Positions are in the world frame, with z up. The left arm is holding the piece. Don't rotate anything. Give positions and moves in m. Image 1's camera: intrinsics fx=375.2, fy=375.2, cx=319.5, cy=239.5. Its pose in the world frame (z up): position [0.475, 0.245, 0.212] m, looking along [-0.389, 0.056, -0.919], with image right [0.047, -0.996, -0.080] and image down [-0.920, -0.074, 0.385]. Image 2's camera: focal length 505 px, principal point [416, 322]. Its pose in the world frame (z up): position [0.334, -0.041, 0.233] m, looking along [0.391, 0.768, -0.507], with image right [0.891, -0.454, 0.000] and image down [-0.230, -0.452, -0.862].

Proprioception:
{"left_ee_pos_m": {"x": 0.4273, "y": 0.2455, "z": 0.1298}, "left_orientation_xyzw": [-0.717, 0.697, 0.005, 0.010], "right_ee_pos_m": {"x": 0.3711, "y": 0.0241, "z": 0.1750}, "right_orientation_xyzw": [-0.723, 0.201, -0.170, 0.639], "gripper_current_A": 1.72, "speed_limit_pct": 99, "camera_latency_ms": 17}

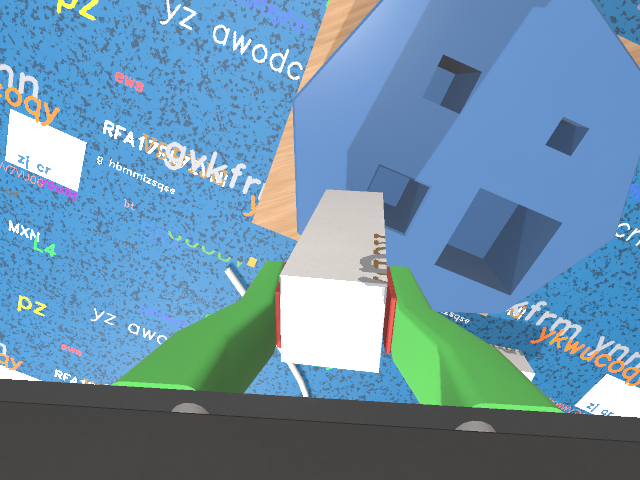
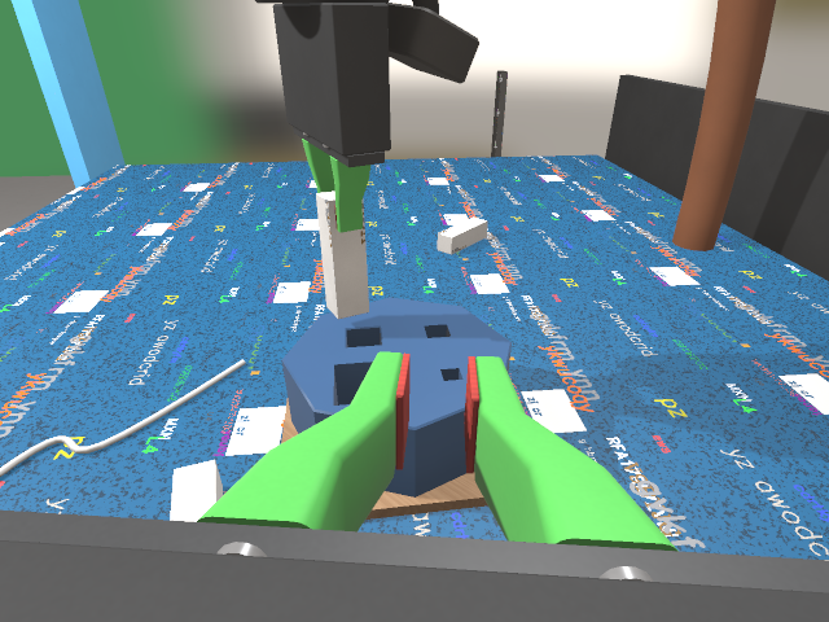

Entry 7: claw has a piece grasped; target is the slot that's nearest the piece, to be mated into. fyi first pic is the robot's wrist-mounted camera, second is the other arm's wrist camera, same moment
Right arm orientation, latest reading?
[-0.723, 0.201, -0.170, 0.639]
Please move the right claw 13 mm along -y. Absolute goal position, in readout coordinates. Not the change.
{"x": 0.3711, "y": 0.0111, "z": 0.1750}
